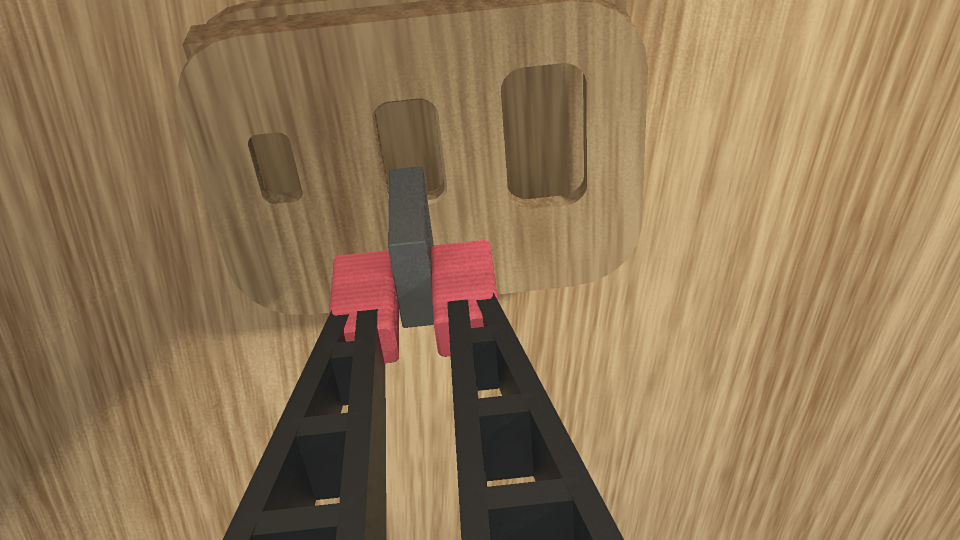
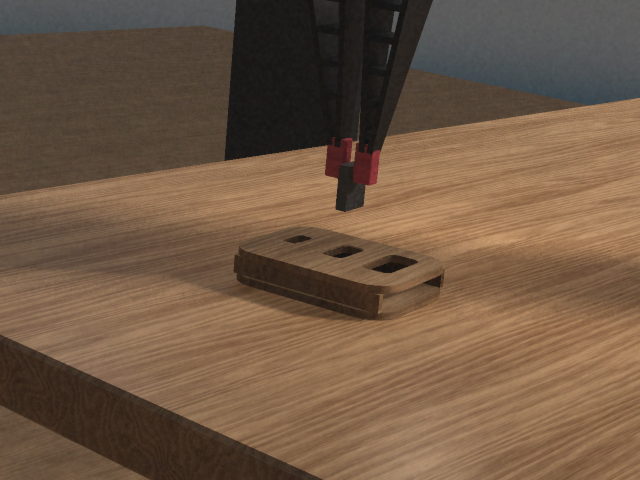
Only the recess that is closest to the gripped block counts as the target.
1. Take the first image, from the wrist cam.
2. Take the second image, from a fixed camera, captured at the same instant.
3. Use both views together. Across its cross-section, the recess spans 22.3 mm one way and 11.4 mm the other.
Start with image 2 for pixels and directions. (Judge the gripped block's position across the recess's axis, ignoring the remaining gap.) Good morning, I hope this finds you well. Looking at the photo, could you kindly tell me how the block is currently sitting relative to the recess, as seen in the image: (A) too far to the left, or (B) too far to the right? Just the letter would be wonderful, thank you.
B
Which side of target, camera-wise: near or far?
Far.
